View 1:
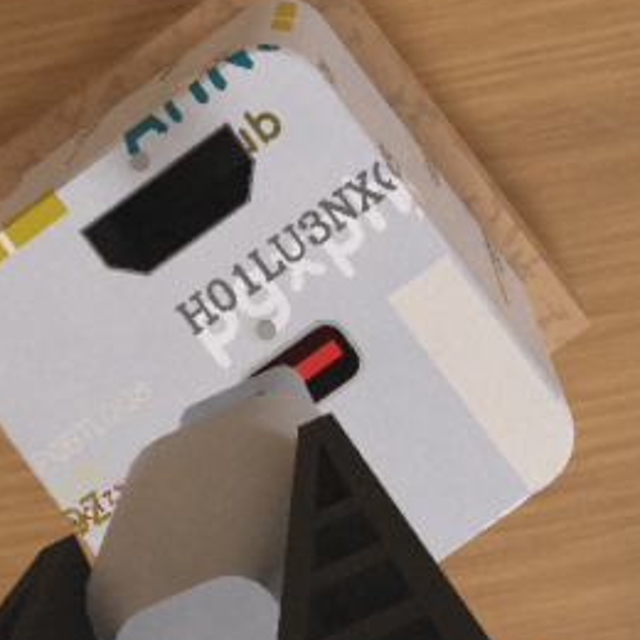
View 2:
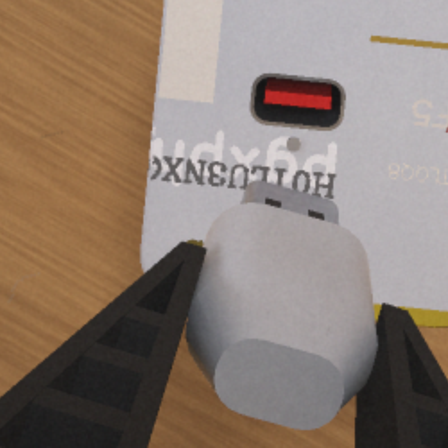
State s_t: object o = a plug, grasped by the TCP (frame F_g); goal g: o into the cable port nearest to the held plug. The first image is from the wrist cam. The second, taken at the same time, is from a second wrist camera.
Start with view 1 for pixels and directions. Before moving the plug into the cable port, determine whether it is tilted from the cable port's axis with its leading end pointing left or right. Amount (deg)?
right, 2°
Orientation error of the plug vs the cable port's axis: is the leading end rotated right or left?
right
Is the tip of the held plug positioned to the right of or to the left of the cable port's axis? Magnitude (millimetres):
left, 4.6 mm
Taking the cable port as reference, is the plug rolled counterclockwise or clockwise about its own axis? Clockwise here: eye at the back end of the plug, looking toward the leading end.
clockwise
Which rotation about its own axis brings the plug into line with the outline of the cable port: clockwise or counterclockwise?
counterclockwise
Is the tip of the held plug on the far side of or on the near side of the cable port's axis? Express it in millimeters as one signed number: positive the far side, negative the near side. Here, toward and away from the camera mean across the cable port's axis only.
-4.6
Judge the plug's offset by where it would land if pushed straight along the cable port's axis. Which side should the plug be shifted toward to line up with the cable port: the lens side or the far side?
the far side
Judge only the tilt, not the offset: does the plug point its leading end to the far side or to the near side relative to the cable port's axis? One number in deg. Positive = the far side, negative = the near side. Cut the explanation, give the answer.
0
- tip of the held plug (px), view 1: (248, 415)
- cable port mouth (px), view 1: (301, 376)
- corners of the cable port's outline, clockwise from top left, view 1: (235, 385), (330, 317), (367, 367), (272, 435)
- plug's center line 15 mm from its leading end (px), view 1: (227, 513)
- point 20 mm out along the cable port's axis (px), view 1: (294, 483)
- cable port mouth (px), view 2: (297, 102)
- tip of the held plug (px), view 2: (288, 211)
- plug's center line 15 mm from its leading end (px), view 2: (284, 285)
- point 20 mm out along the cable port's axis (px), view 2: (291, 164)
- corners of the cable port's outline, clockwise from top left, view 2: (256, 75), (343, 84), (338, 128), (252, 119)
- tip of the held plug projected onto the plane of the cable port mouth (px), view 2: (294, 147)
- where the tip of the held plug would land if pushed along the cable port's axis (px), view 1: (261, 326)
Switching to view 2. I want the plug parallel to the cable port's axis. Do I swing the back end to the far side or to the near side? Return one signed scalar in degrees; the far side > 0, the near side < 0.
-1
